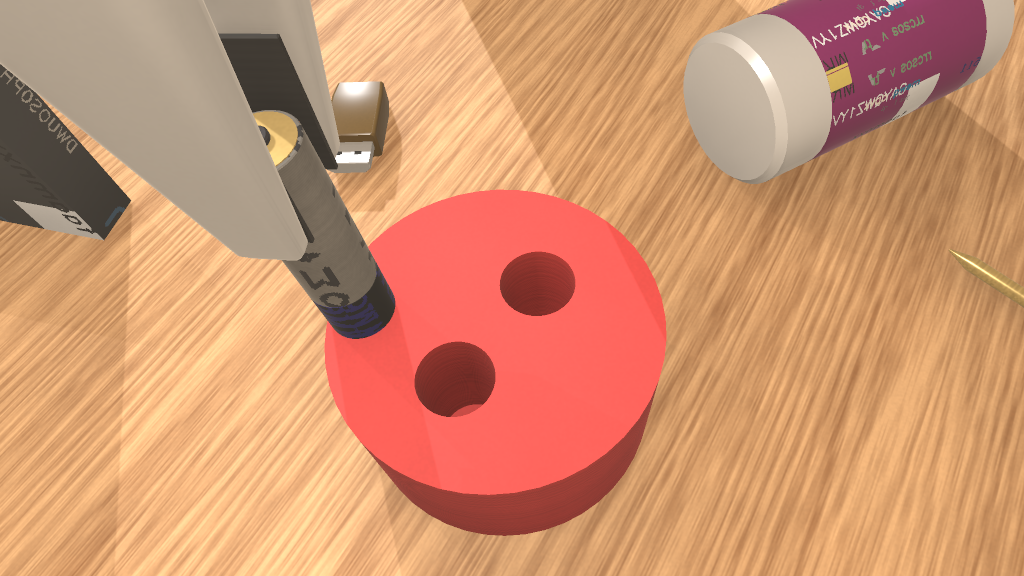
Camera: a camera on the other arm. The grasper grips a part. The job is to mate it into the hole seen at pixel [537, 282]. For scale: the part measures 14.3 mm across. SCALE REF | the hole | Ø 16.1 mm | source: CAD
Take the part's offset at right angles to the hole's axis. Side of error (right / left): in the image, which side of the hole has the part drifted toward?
Left
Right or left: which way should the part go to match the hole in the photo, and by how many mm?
Right, 36.9 mm
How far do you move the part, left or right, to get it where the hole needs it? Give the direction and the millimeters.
36.9 mm right
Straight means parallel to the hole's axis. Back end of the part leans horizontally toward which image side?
Left
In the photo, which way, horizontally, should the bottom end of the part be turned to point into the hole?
Left
